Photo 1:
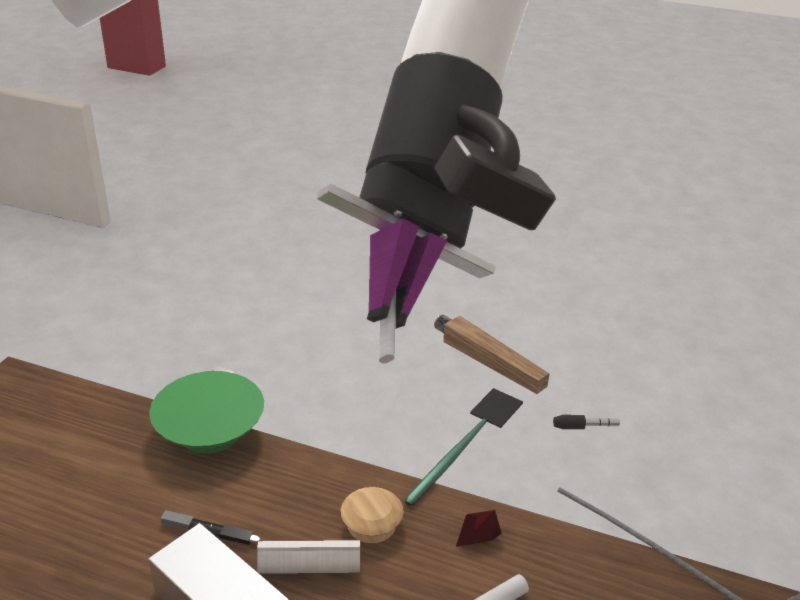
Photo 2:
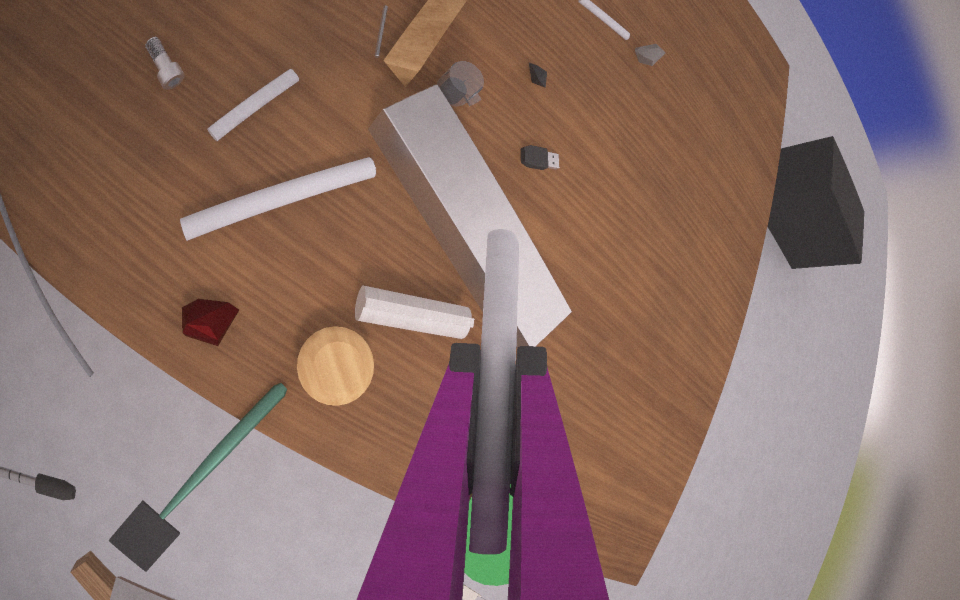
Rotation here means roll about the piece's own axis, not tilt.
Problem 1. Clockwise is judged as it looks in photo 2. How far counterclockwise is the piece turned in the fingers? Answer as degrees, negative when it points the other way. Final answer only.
14
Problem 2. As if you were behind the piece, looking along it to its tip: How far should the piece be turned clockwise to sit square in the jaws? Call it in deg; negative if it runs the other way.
14
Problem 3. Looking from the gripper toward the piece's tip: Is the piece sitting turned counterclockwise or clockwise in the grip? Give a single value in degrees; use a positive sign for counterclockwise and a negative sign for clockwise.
14
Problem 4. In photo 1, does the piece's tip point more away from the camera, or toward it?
Toward
